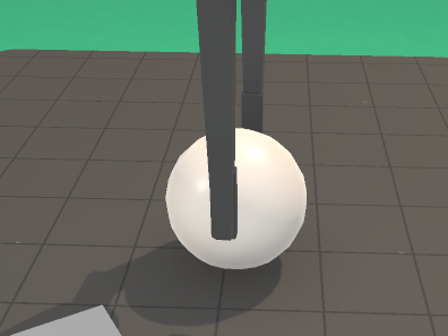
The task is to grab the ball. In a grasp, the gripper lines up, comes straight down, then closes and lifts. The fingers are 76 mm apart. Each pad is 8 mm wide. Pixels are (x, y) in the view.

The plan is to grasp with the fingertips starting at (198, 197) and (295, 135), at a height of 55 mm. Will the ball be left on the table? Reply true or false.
true
